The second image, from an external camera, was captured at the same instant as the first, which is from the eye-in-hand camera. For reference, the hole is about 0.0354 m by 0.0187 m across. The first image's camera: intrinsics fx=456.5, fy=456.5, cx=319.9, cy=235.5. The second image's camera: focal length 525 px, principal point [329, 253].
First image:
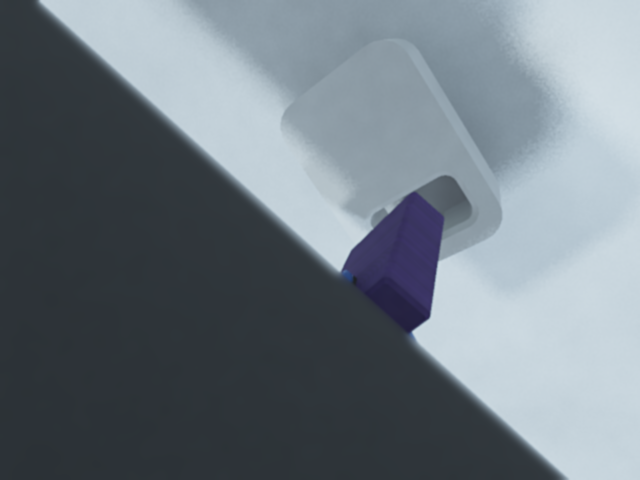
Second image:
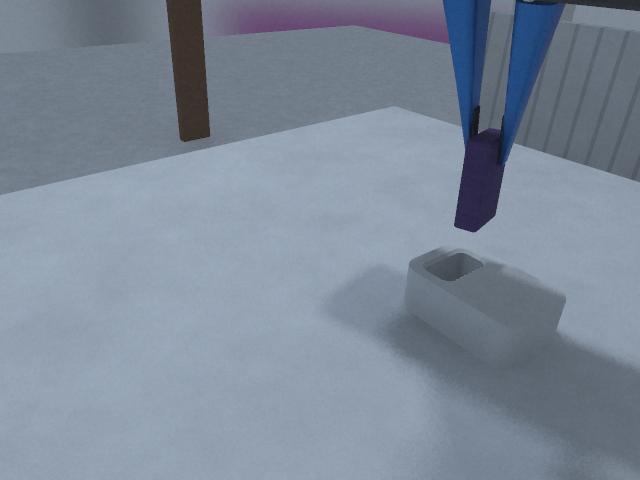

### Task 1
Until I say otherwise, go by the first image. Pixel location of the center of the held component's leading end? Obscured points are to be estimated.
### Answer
[395, 235]

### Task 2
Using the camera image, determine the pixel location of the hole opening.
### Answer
[418, 218]

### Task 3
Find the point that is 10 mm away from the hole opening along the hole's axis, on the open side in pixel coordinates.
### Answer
[415, 228]

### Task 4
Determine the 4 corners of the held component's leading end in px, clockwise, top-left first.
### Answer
[353, 251], [414, 192], [442, 217], [378, 273]

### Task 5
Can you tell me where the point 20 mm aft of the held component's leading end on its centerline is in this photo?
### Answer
[383, 269]

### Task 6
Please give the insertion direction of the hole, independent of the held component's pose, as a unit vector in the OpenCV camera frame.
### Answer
[0.31, -0.39, 0.87]

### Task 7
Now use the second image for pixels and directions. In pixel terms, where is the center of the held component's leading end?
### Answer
[474, 221]

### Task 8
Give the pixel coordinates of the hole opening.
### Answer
[455, 263]

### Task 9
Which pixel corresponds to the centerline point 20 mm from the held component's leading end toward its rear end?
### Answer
[480, 187]

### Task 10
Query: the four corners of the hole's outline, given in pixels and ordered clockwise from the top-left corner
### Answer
[422, 266], [462, 248], [487, 261], [448, 281]

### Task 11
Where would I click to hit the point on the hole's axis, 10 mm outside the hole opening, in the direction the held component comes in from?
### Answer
[458, 249]

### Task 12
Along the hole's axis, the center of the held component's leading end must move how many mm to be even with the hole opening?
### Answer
30.7 mm

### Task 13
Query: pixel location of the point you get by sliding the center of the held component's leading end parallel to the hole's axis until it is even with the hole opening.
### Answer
[464, 269]

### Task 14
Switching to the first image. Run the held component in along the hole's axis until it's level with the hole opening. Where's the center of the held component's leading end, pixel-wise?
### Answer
[409, 201]

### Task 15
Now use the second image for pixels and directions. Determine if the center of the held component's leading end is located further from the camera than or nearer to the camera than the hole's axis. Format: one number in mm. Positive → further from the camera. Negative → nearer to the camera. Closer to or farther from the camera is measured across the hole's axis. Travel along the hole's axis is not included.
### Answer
-4.2

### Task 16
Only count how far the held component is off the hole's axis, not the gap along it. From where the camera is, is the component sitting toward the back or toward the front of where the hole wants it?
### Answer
front

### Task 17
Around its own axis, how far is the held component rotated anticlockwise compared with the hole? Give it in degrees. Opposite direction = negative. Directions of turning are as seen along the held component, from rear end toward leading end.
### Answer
15

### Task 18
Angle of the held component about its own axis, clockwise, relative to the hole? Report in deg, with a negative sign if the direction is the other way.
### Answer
-15

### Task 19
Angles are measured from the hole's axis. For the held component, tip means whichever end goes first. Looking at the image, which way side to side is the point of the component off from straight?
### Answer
Right

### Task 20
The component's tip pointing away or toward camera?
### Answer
toward

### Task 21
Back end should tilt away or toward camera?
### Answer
toward

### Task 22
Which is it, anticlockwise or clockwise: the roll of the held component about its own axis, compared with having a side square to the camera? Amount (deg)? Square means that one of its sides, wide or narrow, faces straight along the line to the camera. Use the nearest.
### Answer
19° clockwise

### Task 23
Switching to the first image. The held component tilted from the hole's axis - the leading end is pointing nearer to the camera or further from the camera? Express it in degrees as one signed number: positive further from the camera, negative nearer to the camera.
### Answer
-3

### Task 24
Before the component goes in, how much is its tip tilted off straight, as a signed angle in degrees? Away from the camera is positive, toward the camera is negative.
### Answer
-3°

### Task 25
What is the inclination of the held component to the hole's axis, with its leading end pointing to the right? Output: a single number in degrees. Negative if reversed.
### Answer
-2

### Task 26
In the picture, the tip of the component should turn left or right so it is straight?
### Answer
right

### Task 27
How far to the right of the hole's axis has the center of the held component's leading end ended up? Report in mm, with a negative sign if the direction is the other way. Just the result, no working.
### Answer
-5.2

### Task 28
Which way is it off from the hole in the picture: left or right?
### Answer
Left
